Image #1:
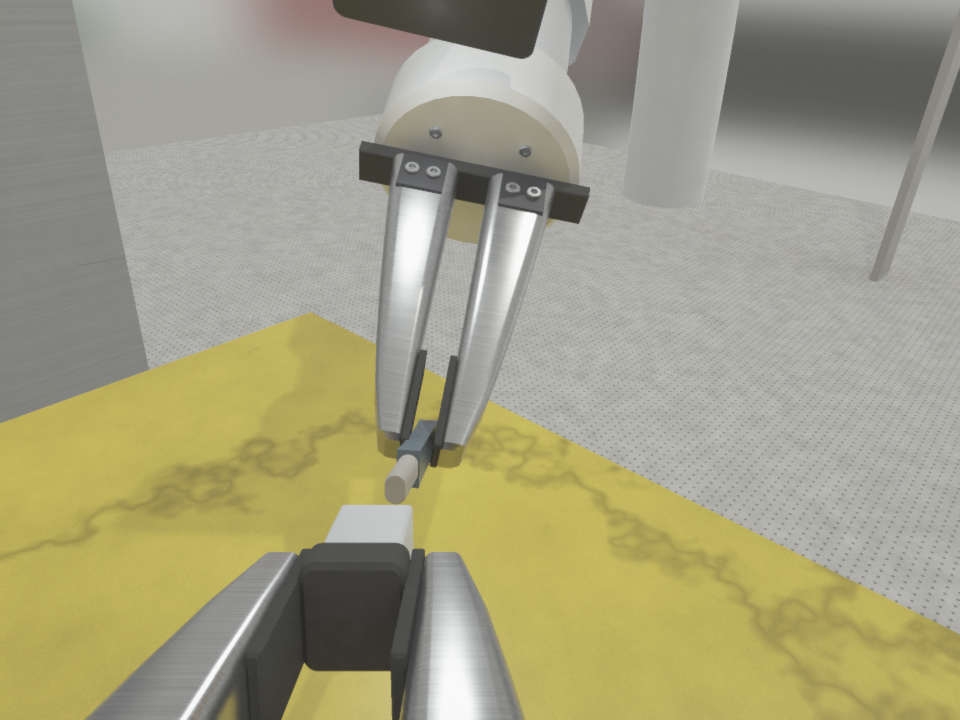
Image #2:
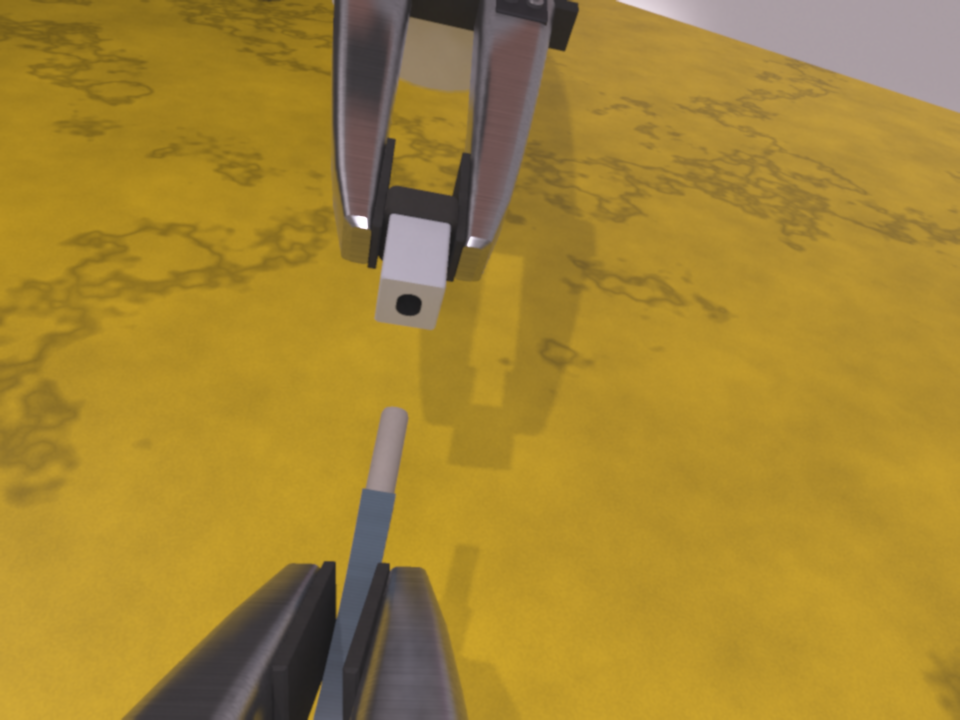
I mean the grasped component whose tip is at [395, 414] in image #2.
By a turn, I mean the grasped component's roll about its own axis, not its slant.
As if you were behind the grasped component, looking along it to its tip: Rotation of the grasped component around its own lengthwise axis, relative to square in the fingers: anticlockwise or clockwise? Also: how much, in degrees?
Clockwise, 8 degrees
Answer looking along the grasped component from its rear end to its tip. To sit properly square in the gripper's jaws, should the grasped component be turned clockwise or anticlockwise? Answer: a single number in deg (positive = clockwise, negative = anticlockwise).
-8
